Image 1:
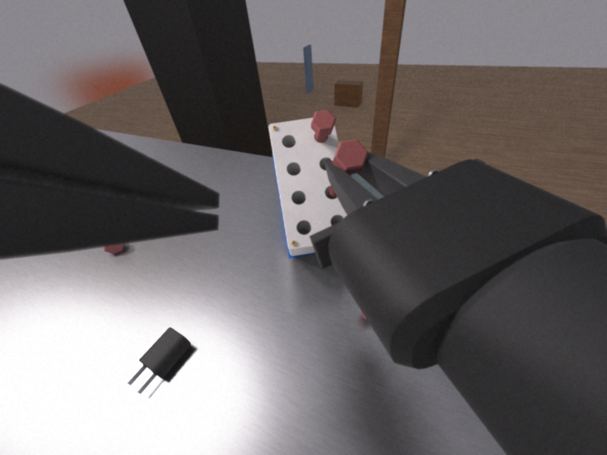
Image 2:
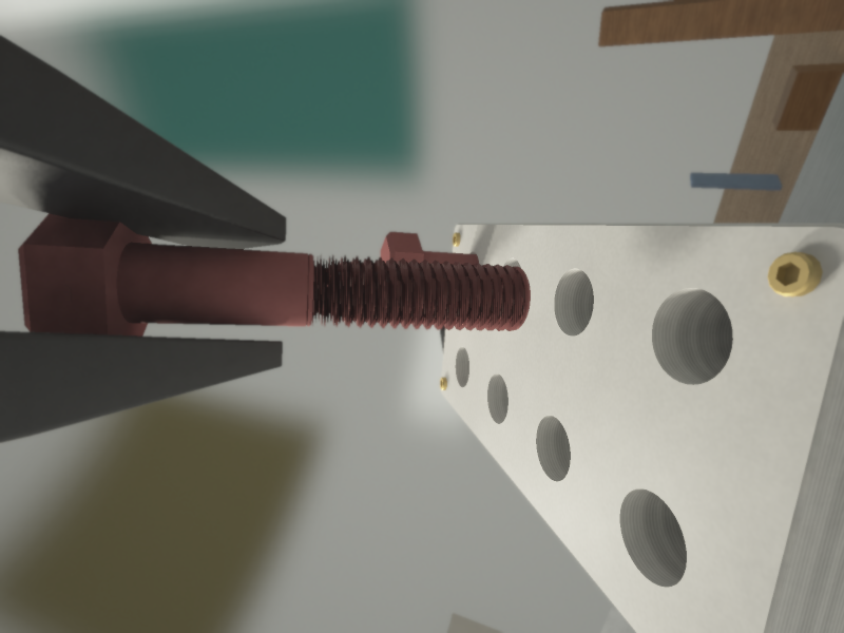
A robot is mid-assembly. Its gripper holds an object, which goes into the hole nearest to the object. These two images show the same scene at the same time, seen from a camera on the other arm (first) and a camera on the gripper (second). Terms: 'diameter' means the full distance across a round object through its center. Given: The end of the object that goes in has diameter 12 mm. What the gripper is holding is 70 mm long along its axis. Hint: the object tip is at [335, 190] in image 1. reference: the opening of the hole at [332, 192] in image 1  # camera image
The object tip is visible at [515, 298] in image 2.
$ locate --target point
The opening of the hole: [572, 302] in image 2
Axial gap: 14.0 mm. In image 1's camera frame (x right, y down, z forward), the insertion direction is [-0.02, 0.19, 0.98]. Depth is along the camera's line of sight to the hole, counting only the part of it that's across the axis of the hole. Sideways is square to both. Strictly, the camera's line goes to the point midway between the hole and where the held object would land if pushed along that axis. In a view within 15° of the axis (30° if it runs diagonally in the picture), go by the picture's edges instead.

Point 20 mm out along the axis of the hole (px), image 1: [335, 184]
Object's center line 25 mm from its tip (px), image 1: [340, 180]
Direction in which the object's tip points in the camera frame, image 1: [-0.02, 0.19, 0.98]
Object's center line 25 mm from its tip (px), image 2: [378, 292]
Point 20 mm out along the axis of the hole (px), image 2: [477, 298]
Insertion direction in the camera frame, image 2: [0.96, 0.03, 0.26]
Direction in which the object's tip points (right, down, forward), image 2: [0.97, 0.03, 0.26]
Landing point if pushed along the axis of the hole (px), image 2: [583, 301]
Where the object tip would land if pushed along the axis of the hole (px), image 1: [333, 195]
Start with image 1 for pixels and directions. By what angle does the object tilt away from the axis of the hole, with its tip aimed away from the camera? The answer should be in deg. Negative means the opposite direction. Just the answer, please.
0
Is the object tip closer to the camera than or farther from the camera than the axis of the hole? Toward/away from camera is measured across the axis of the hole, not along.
Closer
